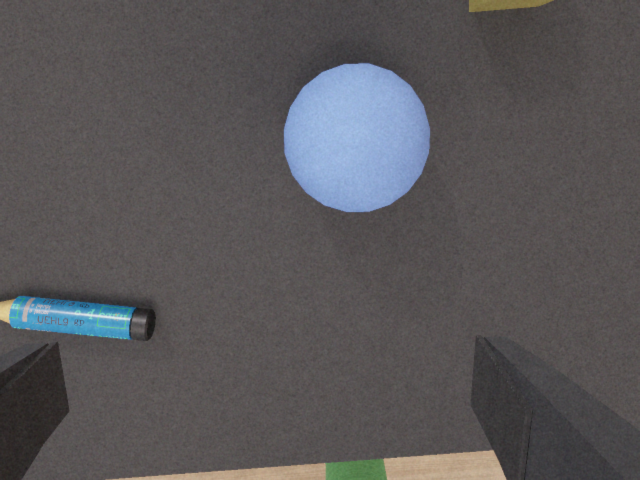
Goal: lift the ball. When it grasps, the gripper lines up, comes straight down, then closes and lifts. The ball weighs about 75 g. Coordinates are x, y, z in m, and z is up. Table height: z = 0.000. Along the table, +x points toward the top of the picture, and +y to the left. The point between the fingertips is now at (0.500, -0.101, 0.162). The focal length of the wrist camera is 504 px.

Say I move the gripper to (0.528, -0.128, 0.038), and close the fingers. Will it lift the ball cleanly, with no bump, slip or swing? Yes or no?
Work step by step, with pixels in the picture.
Open fingertips: (262, 160) and (454, 158)
Their height above the table: 0.038 m
Way in: clear.
The fingers overlap it by 0.024 m from their tips.
Width at the pads: 0.059 m
Once gripped, the pads press on it about 10° from head-on.
Weight: about 75 g
Center of mass: (356, 140), 0.008 m horizontally from the middle of where it's gripped
The pads can hold that.
Answer: Yes

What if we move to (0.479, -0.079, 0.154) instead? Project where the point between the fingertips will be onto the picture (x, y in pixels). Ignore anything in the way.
(177, 437)

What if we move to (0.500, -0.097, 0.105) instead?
(273, 275)
